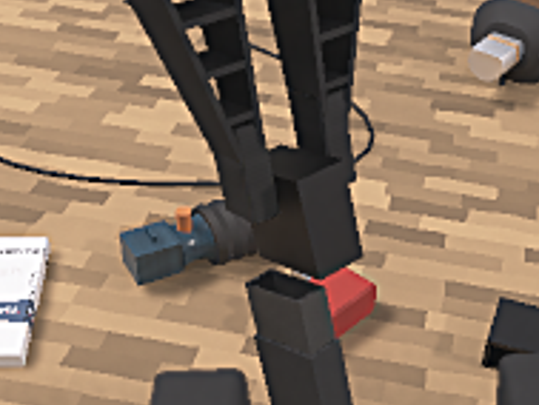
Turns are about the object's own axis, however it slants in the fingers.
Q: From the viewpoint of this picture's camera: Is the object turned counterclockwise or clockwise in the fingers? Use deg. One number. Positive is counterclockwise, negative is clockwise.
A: 4
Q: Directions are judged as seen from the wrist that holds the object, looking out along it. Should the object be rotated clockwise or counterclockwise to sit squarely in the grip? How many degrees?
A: Clockwise, 4°
